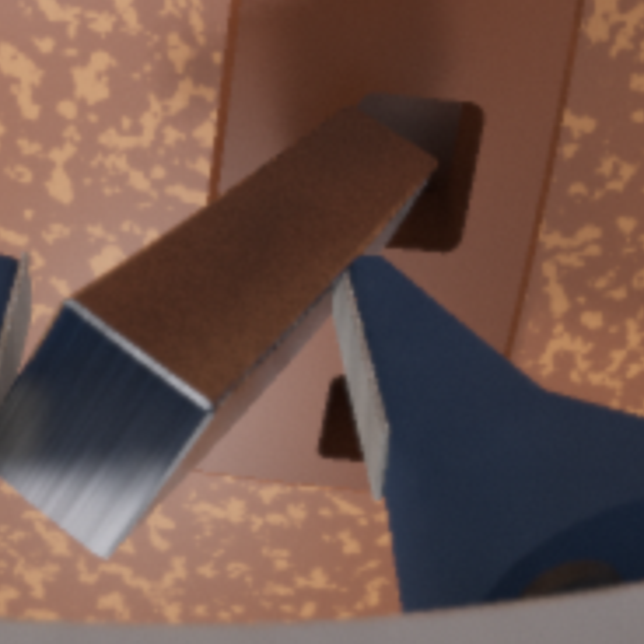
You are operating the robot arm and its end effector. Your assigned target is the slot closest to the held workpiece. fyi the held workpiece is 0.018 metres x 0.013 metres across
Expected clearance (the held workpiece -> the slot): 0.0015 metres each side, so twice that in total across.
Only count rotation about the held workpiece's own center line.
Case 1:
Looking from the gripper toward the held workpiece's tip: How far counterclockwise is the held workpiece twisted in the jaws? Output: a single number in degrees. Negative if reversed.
-29
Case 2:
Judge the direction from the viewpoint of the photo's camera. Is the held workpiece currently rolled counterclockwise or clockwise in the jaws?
clockwise
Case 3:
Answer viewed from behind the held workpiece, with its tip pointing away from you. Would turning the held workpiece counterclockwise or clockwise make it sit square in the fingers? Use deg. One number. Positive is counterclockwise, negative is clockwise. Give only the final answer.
29
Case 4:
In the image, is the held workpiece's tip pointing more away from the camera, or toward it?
away
